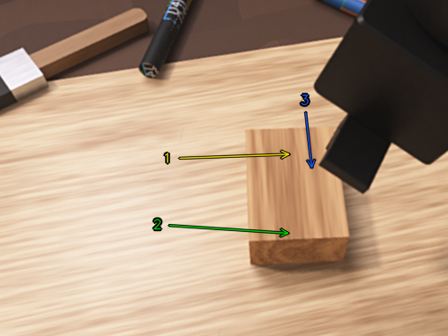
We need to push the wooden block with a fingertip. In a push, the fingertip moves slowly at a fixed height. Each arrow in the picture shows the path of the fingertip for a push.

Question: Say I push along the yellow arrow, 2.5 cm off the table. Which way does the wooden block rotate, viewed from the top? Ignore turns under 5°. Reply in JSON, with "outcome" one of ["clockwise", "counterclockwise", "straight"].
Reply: {"outcome": "clockwise"}
